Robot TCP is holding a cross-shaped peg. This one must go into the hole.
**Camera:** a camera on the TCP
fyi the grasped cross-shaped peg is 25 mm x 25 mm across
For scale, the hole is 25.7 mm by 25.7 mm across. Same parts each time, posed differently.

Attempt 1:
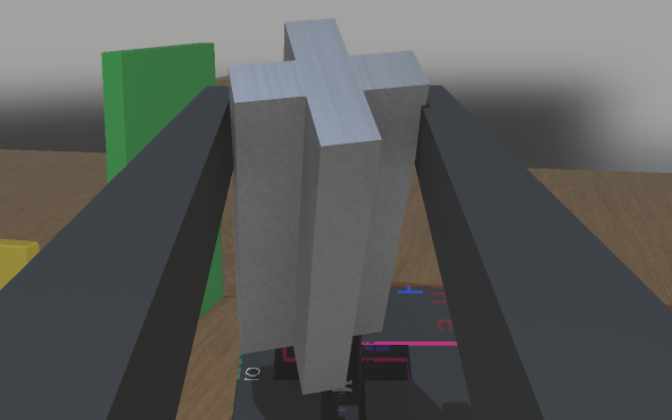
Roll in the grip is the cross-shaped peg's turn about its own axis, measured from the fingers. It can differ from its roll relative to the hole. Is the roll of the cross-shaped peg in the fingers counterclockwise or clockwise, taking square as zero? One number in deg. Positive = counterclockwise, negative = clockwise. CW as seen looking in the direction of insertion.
12

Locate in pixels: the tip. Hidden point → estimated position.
[309, 324]

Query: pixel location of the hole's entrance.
[342, 362]

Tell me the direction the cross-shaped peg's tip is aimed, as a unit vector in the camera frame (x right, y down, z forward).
[-0.05, 0.78, 0.63]

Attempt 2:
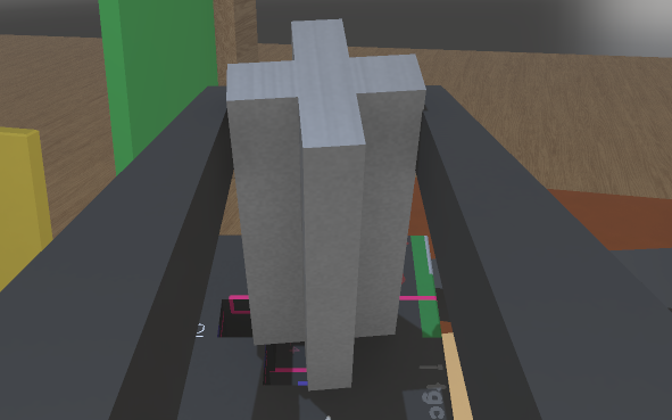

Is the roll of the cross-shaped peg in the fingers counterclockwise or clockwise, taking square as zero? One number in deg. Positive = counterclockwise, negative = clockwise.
5

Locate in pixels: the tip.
[323, 321]

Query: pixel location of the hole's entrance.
[288, 318]

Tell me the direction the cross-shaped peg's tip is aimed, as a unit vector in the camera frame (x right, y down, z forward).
[0.00, 0.77, 0.64]

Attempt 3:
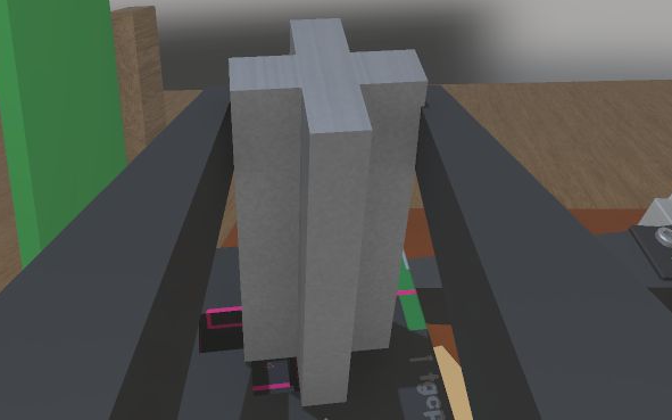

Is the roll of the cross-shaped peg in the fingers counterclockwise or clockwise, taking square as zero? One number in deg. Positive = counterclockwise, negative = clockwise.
7

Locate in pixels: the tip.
[314, 336]

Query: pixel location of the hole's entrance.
[271, 325]

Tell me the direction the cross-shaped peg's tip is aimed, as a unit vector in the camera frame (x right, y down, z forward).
[-0.03, 0.81, 0.58]

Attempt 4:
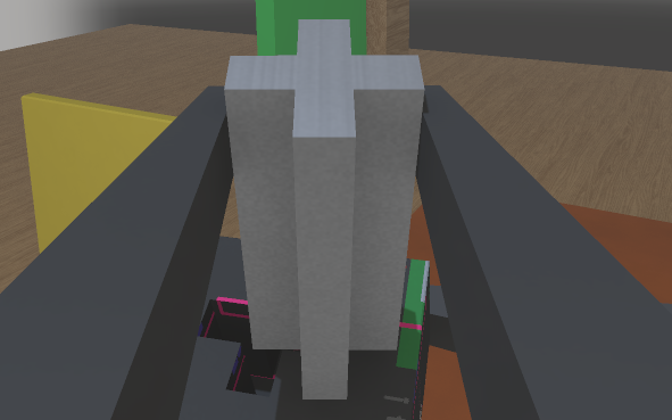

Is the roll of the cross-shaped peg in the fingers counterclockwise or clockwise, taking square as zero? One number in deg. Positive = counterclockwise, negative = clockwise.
0

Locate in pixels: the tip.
[324, 331]

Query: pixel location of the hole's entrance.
[267, 326]

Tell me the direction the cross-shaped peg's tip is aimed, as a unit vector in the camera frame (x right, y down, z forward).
[0.01, 0.80, 0.60]

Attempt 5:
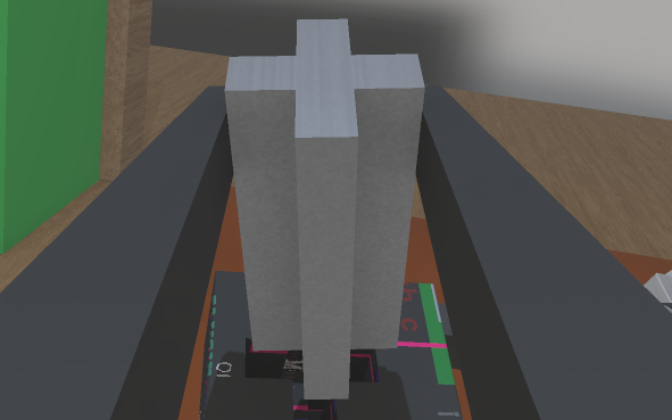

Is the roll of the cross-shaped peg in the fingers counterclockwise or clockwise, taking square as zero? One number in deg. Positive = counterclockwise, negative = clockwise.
1

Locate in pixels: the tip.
[324, 331]

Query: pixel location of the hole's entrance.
[312, 360]

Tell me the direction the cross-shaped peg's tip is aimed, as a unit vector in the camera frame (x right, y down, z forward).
[0.01, 0.80, 0.60]

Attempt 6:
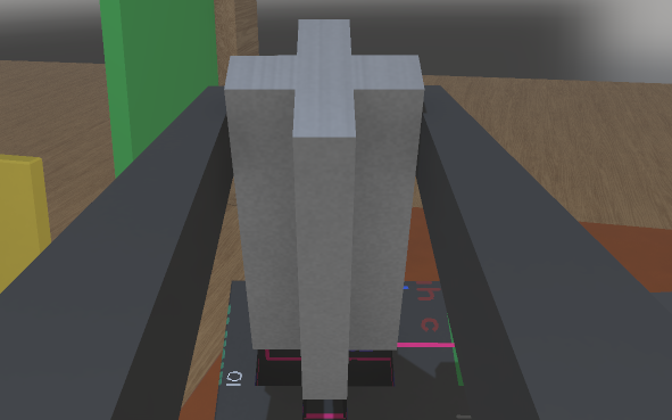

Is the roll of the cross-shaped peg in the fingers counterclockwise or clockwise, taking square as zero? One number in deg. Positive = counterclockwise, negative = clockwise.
0

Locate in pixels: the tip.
[324, 331]

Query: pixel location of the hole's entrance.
[324, 365]

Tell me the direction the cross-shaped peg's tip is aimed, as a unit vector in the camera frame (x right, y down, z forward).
[0.01, 0.80, 0.60]

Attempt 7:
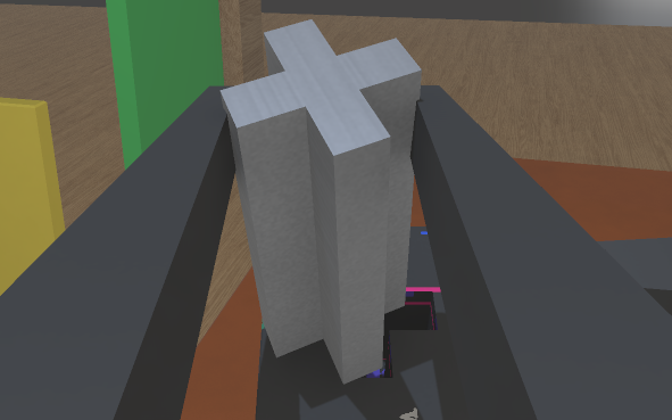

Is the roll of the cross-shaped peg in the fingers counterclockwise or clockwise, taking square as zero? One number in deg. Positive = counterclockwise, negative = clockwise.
22

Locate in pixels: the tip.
[334, 313]

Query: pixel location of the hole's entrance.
[366, 310]

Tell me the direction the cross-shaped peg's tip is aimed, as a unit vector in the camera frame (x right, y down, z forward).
[0.04, 0.75, 0.66]

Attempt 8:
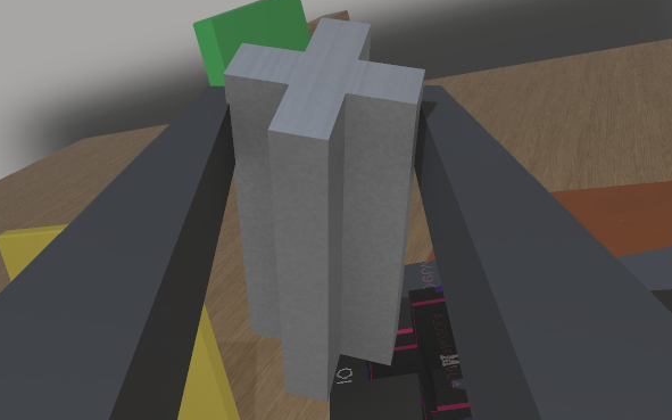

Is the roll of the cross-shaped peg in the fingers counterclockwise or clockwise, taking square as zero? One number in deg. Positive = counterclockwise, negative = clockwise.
-14

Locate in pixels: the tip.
[324, 331]

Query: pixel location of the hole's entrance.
[437, 348]

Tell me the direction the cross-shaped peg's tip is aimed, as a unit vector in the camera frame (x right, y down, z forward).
[0.01, 0.80, 0.60]
